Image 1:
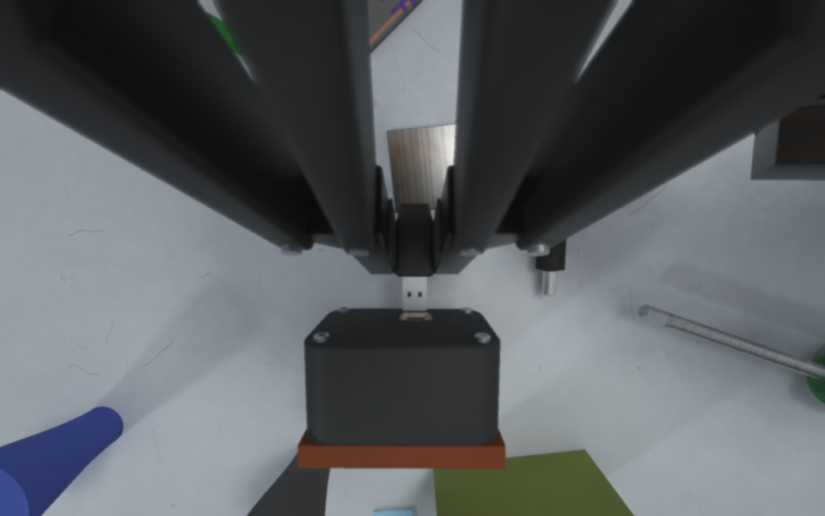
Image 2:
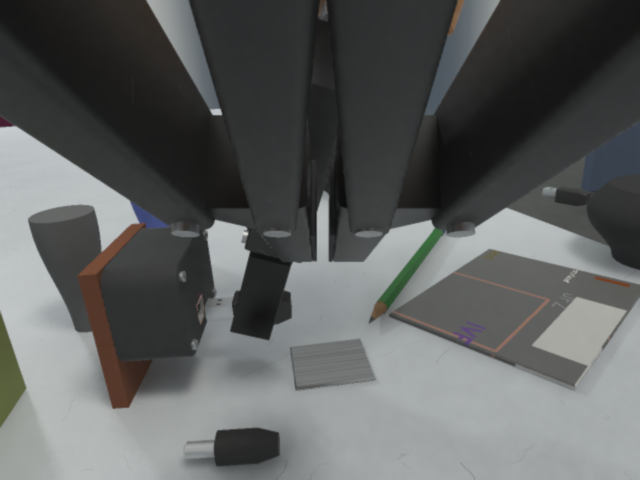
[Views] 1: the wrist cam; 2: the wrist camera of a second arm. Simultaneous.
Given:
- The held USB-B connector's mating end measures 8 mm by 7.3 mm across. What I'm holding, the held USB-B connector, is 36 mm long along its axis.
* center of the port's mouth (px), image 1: (415,315)
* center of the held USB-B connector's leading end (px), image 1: (414,308)
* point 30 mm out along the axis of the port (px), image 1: (415,228)
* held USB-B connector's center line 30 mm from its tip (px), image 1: (414,221)
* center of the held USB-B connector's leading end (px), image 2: (206,310)
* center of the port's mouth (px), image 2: (200,309)
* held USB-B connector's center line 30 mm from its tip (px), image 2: (277,305)
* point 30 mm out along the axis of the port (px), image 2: (271,305)
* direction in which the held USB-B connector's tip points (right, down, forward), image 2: [-1.00, 0.06, -0.02]
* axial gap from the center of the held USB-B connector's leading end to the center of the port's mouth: 2.5 mm
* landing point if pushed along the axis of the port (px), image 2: (201,311)
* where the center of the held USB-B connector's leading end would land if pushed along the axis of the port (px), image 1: (414,315)
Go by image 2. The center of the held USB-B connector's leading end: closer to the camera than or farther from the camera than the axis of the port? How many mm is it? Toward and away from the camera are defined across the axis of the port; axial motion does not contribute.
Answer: farther, 0.7 mm
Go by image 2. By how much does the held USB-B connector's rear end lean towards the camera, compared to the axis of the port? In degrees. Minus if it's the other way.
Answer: 0
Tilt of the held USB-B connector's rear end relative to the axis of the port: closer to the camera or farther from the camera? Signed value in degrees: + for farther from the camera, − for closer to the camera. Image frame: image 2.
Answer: 0
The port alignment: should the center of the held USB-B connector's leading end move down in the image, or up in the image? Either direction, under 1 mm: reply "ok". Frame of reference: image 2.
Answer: ok
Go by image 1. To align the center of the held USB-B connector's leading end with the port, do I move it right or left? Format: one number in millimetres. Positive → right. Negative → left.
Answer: +0.4
